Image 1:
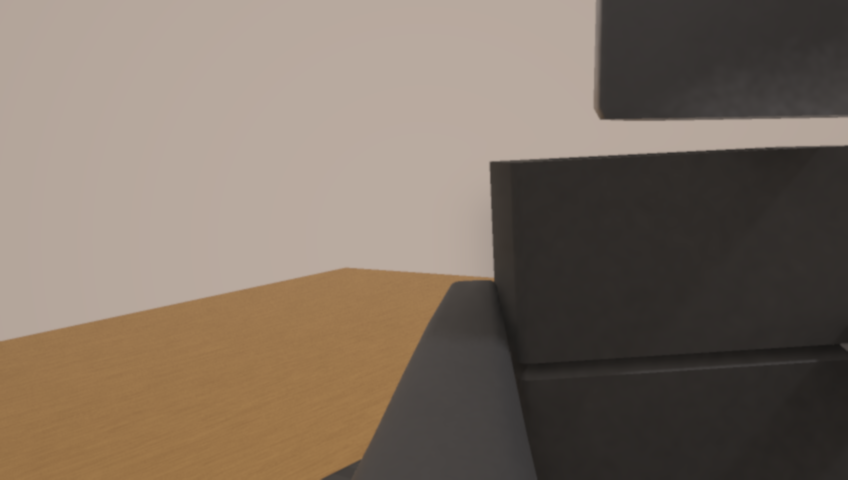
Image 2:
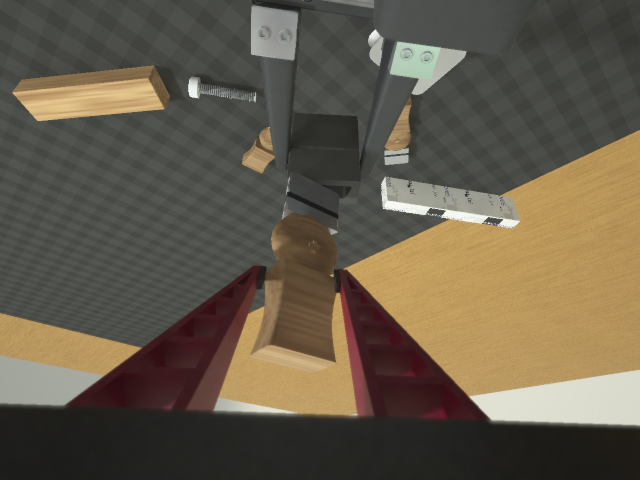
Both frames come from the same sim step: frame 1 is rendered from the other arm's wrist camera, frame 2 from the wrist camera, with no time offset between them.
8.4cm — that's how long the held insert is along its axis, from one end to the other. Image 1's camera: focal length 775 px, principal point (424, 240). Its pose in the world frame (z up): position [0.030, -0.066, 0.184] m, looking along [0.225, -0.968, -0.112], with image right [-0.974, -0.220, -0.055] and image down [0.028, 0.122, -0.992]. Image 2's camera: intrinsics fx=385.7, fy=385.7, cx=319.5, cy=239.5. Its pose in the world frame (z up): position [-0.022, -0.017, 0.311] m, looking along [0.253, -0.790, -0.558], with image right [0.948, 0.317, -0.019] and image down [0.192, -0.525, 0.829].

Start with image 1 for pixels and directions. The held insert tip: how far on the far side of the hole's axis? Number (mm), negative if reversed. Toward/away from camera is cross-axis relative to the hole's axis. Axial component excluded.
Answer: -4.0
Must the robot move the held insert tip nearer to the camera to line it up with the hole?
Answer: No
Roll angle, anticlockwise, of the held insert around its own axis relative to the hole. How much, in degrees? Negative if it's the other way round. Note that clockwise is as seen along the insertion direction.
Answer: -30
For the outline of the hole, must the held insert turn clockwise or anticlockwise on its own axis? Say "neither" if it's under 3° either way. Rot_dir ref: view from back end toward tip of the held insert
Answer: Anticlockwise
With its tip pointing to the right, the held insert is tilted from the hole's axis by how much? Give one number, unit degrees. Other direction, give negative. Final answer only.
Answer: -3
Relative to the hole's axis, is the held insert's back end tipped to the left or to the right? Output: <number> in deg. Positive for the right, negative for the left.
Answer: 3
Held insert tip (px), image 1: (732, 118)
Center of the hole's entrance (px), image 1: (658, 153)
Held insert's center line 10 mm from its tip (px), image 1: (736, 19)
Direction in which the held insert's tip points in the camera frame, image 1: [0.00, 0.99, 0.12]
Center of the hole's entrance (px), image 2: (322, 191)
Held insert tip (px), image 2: (312, 187)
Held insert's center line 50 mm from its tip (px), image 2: (302, 278)
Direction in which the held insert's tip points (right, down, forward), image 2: [0.07, -0.82, 0.57]
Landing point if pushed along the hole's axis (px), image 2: (312, 182)
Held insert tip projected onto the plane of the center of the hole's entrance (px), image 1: (732, 151)
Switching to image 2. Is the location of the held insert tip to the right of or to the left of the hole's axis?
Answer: Left
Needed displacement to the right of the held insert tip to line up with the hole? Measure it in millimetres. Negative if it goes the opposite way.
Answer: 5.3
